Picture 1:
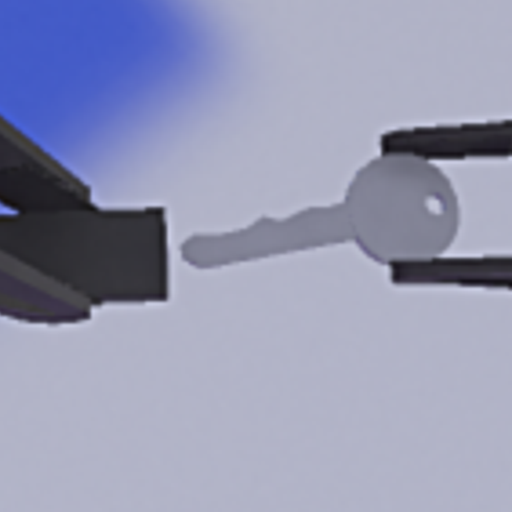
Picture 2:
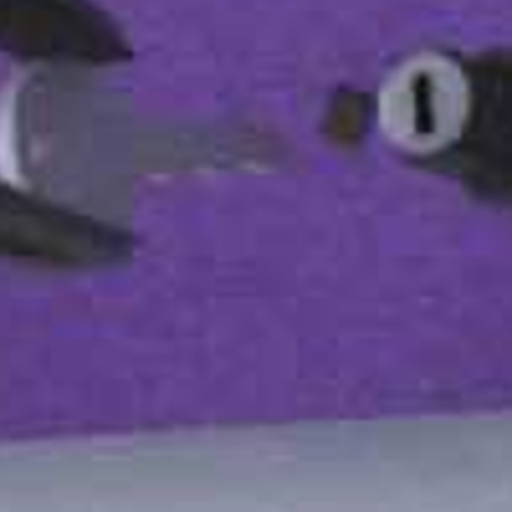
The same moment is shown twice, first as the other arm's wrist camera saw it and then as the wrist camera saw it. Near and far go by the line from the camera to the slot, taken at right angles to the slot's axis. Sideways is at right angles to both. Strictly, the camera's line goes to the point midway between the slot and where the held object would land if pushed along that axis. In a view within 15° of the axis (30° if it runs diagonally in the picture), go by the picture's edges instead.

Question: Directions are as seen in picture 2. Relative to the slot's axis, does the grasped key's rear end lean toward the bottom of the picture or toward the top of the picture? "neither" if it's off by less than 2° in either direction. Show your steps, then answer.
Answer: Tip at (281, 154)
50 mm back along its center line: (23, 150)
If it were straight, that would be at (18, 73)
The difference has a component of 70.2 px toward the bottom of the picture
At about 8.92 px/mm, that's 70.2 / 8.92 = 7.9 mm
Its rear end leans asin(7.9 / 50) = 9° that way, so its tip points toward the top of the picture
So: Down

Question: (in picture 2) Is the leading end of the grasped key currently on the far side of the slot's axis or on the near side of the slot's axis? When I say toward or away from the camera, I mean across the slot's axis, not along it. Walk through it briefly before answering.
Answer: Picture 2: tip at (281, 154), slot at (423, 103)
Picture 1: tip at (181, 252), slot at (166, 255)
Let g be the gap along the axis, d the offset away from picture 2's camera, and s the offset downward in picture 2
s ≈ 13.2 mm
In picture 2 it looks 14.8 mm out along the axis: 0.55 g + 0.84 d - 0.05 s = 14.8
In picture 1 it looks 2.8 mm out along the axis: 1.0 g - 0.03 d - 0.03 s = 2.8
Solving: g = 3.7 mm, d = 16.0 mm
So: Far side
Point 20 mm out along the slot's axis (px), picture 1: (288, 252)
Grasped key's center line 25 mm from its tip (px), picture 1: (313, 226)
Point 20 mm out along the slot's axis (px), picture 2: (339, 66)
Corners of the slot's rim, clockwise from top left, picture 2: (411, 75), (430, 71), (435, 132), (415, 136)
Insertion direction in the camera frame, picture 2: [0.70, -0.02, 0.72]
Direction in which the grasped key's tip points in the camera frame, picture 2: [0.69, -0.20, 0.70]
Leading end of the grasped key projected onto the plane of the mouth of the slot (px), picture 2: (297, 159)
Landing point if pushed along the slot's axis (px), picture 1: (161, 252)

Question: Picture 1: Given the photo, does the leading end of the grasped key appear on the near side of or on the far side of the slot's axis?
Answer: Far side
